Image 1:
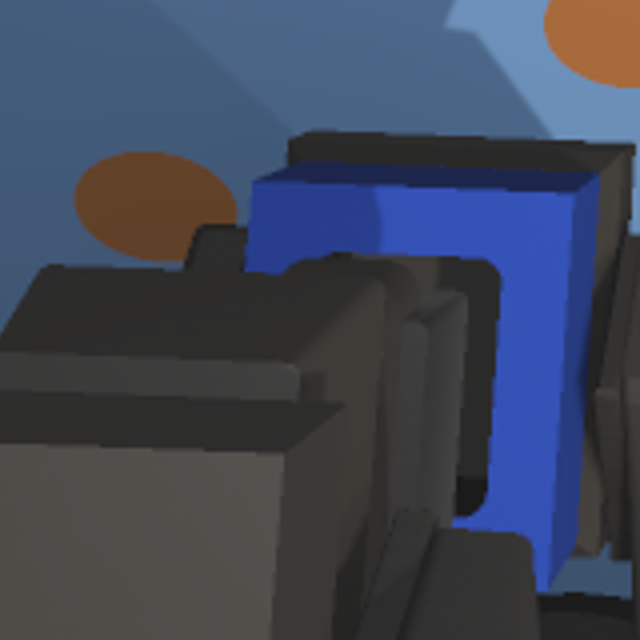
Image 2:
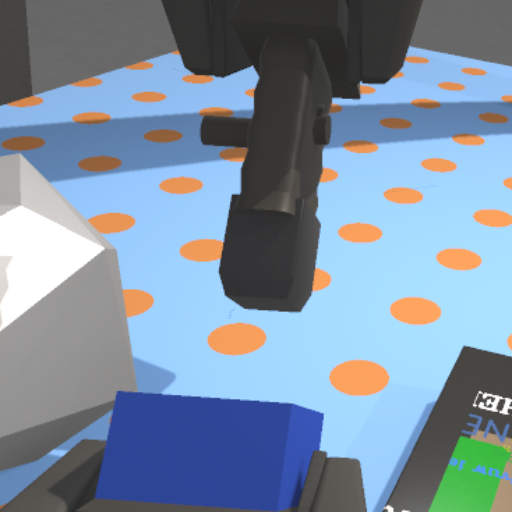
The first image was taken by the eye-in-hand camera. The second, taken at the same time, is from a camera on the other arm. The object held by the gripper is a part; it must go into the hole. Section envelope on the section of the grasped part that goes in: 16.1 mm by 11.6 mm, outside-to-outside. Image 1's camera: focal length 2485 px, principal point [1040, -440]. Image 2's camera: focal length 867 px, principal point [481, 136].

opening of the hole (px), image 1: [398, 384]
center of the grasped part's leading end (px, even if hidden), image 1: [383, 404]
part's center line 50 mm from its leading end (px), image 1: [131, 621]
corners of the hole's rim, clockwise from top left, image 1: [313, 251], [503, 258], [485, 518], [292, 511]
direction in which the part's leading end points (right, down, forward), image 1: [-0.03, 0.13, 0.99]
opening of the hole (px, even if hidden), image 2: [231, 403]
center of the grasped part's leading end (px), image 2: [264, 304]
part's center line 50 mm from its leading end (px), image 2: [306, 22]
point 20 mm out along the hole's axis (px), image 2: [252, 271]
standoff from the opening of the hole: 15.2 mm
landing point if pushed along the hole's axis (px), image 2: [248, 405]
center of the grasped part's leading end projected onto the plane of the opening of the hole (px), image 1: [431, 361]
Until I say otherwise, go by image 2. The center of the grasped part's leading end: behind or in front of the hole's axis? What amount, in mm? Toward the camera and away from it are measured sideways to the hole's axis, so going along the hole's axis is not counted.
behind, 1.1 mm
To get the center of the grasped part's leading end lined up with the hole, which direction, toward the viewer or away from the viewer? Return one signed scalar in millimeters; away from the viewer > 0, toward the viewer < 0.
-1.1
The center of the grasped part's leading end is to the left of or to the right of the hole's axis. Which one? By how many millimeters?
right, 2.6 mm
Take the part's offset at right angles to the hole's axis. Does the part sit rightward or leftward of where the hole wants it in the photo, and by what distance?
Rightward, 2.6 mm
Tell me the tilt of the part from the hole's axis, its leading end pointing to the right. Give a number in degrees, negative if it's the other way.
0
